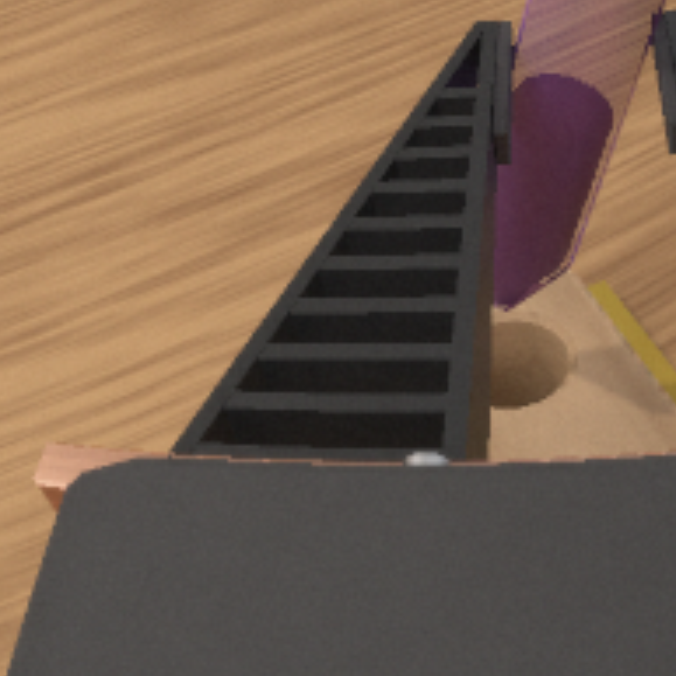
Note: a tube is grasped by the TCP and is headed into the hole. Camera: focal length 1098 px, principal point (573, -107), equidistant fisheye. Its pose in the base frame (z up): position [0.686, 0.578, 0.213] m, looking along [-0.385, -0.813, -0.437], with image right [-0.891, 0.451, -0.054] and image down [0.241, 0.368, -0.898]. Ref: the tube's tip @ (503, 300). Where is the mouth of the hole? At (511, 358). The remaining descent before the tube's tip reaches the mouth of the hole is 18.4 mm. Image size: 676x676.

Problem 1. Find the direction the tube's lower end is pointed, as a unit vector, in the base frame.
[0.22, -0.19, -0.96]
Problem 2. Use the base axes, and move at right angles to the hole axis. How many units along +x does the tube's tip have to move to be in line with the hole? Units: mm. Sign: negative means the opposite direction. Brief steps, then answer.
Move right ≈ -0.1 mm, along [-0.95, 0.31, 0.00]
Move farther from the camera ≈ -1.0 mm, along [-0.31, -0.95, 0.00]
x: -0.1 × -0.95 + -1.0 × -0.31 = 0.4 mm
So: 0.4
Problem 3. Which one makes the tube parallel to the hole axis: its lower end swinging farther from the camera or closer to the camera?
closer
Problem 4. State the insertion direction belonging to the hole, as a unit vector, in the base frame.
[0.00, 0.00, -1.00]
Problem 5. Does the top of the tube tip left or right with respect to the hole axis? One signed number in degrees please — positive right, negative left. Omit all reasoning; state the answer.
15
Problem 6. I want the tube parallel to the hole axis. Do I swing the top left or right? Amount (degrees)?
left, 15°
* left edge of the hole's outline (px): (453, 365)
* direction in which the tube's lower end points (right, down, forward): [-0.23, 0.84, 0.49]
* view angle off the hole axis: 40°
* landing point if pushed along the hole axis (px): (511, 354)
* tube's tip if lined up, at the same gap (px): (503, 304)
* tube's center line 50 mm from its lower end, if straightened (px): (478, 119)
